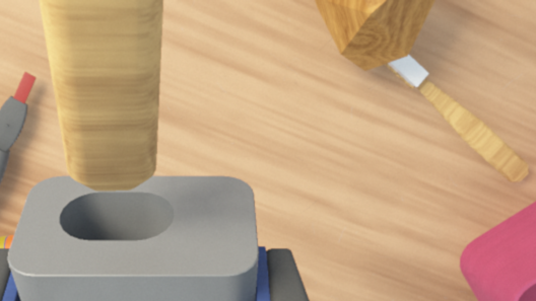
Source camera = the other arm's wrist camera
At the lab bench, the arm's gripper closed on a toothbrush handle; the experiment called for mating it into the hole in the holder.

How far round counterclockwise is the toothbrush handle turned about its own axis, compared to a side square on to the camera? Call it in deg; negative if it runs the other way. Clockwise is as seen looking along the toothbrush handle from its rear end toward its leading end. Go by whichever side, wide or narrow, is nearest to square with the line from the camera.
-1
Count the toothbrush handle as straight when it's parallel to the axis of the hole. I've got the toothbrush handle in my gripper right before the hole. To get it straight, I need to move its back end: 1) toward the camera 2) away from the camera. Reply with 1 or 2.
2
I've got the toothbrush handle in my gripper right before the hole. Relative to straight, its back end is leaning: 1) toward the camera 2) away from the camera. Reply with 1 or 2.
1
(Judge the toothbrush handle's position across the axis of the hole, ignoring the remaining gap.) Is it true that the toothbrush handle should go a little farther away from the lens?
Yes
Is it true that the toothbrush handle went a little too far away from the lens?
No
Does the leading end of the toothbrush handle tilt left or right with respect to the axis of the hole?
Left
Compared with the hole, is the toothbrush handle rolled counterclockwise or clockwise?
Counterclockwise
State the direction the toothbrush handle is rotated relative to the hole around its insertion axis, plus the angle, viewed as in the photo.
counterclockwise, 7°
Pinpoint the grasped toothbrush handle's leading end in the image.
x=112, y=180
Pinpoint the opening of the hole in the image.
x=117, y=215
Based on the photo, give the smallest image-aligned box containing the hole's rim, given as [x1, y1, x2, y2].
[59, 192, 173, 240]
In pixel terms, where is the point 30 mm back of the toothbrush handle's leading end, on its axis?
x=104, y=34
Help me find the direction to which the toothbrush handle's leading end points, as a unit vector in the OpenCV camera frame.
[-0.11, 0.47, 0.88]
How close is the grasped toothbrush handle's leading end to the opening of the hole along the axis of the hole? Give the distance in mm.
12.0 mm
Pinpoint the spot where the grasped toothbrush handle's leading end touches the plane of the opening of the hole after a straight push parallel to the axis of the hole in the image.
x=120, y=233
